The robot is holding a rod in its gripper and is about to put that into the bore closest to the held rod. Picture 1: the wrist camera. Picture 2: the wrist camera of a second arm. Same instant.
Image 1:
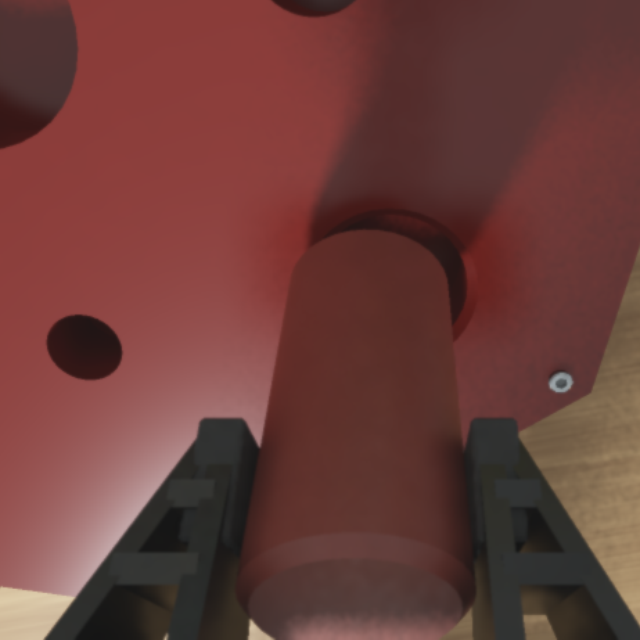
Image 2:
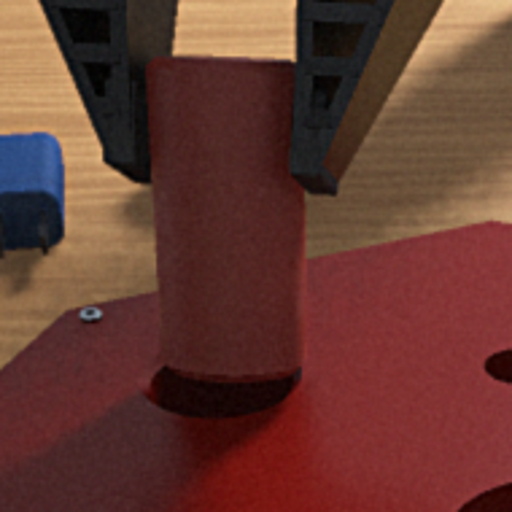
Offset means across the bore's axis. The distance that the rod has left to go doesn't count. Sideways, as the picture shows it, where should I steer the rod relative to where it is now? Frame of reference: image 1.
Further right
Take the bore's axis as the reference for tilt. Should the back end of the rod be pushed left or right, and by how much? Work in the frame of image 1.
Left, 2°
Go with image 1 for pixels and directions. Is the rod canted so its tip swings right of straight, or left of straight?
Left
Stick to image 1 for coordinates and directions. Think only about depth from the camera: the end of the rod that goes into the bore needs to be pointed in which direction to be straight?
Away from the camera
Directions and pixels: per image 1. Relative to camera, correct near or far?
Far
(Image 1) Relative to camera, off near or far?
Near
